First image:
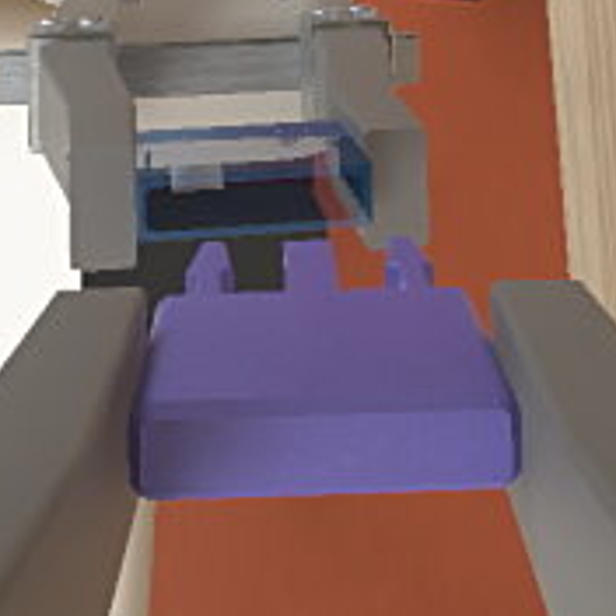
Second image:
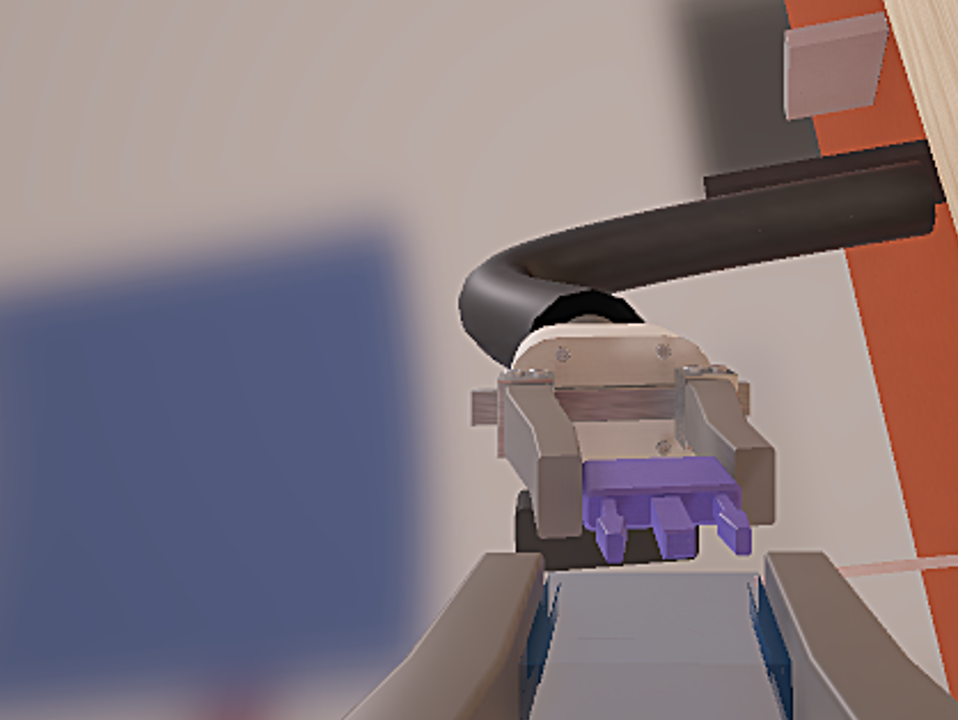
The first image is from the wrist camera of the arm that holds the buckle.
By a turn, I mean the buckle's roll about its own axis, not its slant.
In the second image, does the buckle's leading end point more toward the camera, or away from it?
Toward
